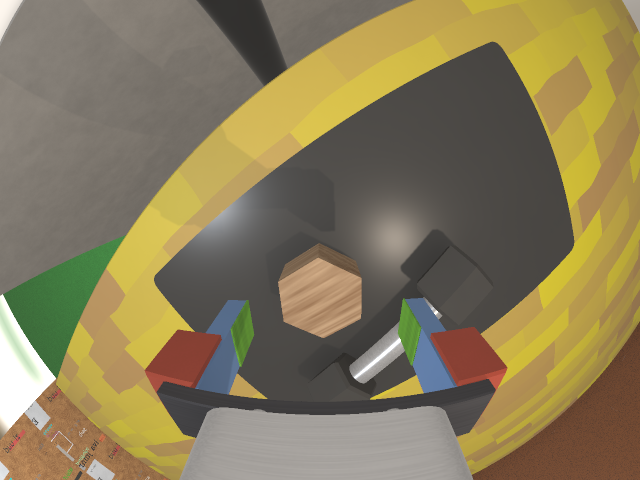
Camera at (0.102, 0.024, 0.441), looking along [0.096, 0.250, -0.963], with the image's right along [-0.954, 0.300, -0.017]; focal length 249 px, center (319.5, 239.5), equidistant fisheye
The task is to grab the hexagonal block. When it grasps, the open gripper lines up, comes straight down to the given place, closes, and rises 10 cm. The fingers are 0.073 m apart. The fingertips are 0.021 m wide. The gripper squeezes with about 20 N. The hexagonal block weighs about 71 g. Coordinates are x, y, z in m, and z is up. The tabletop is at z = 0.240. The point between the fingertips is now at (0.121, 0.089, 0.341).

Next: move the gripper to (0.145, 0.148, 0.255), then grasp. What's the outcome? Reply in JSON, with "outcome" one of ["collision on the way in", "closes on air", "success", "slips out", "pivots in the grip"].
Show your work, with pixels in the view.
Open fingertips: (278, 324) and (358, 324)
Their height above the table: 0.015 m
Way in: clear.
The fingers overlap it by 0.022 m from their tips.
They meet a corner or a slope.
That's too steep for friction to hold.
Answer: {"outcome": "slips out"}
